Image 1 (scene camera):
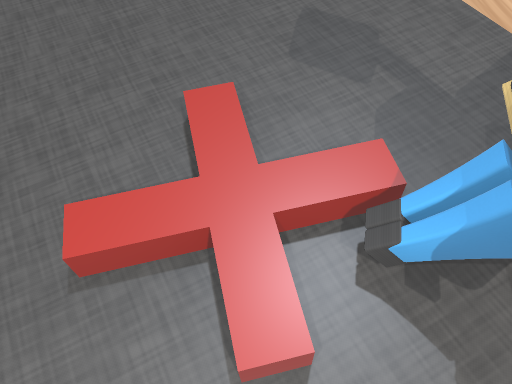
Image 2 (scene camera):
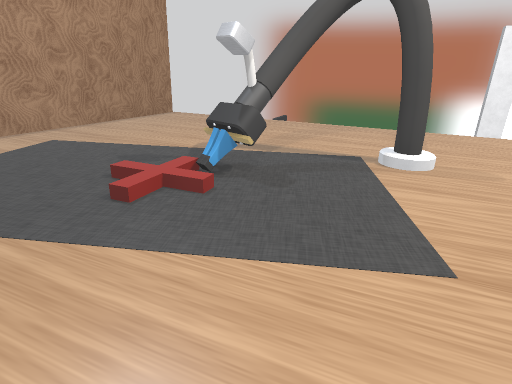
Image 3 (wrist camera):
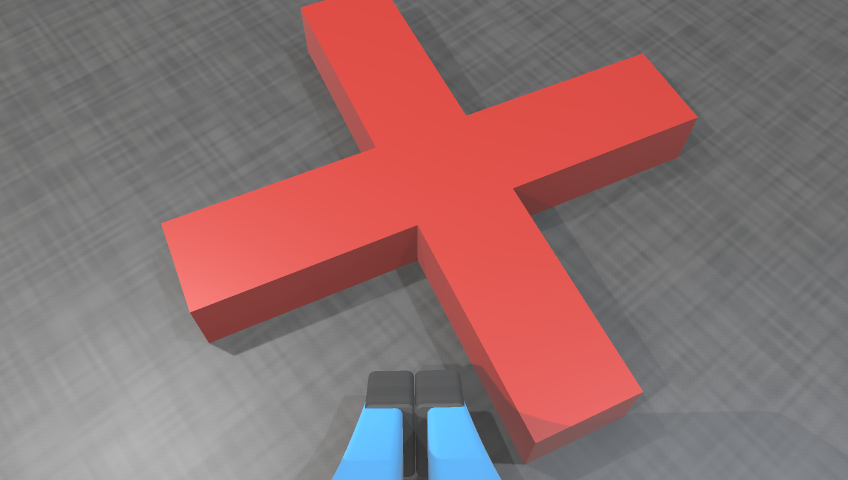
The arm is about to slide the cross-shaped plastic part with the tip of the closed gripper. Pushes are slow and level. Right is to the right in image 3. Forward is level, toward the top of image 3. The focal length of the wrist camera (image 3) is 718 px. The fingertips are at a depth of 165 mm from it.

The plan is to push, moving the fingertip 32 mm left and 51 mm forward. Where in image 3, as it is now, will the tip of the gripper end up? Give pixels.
(295, 218)

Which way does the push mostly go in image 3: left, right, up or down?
up

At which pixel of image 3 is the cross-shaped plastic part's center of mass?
(442, 187)

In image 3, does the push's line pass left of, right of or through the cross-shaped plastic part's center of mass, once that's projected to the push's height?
Left of it

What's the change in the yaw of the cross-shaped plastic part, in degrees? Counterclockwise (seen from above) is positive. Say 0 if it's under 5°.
-19
